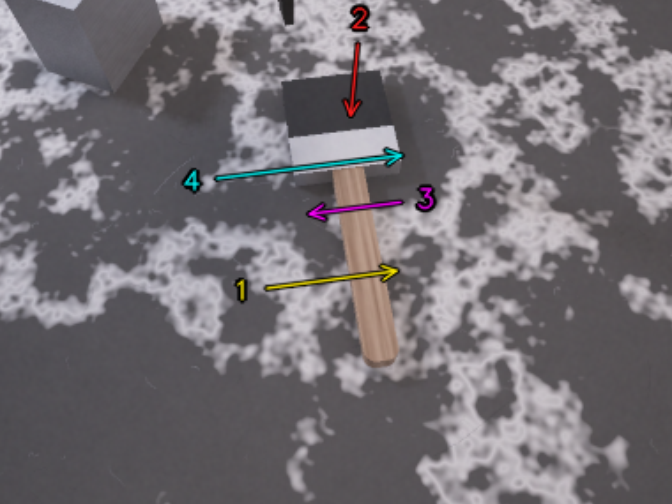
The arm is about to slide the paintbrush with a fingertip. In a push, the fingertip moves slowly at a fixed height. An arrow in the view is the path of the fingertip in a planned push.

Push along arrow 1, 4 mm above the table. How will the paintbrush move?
It slides, and turns counterclockwise by about 15° (seen from above).

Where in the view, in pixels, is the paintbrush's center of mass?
(347, 170)

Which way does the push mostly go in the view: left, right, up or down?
right

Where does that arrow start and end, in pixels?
From (266, 288) to (396, 271)
